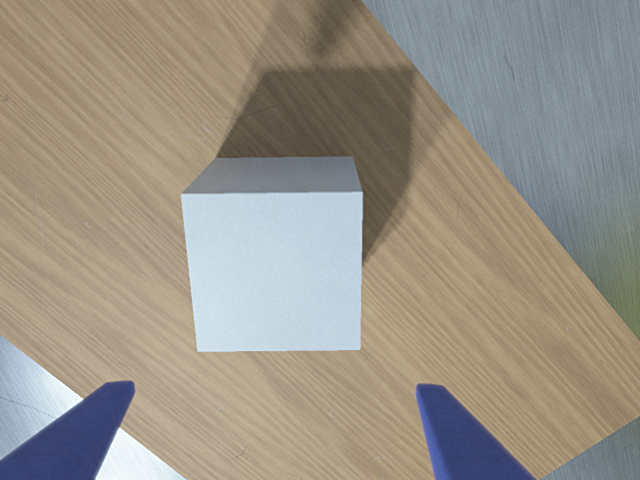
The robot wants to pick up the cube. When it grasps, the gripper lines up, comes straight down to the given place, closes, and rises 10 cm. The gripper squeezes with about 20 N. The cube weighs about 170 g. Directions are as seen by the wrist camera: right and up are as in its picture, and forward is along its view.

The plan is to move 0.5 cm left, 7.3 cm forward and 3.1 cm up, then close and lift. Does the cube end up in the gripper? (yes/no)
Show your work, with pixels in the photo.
Open fingertips: [189, 248] and [366, 250]
Their height above the table: 3.4 cm
Way in: clear.
The fingers overlap it by 2.3 cm from their tips.
Width at the pads: 5.6 cm
Once gripped, the pads press on it head-on.
Weight: about 170 g
Center of mass: [281, 245], 0.1 cm horizontally from the middle of where it's gripped
The pads can hold that.
Answer: yes

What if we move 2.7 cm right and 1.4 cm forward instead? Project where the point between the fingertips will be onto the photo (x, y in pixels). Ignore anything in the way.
[383, 373]

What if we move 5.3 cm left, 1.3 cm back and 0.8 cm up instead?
[17, 367]
